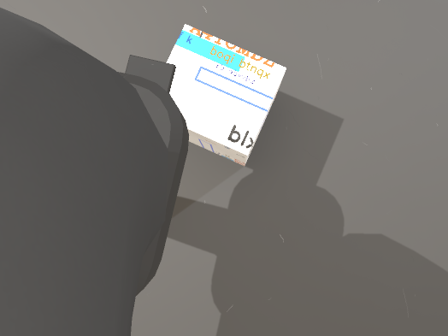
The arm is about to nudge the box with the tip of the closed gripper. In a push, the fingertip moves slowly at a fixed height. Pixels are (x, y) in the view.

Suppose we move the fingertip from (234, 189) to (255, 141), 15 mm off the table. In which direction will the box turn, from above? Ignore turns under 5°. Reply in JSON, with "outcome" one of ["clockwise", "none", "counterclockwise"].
{"outcome": "counterclockwise"}
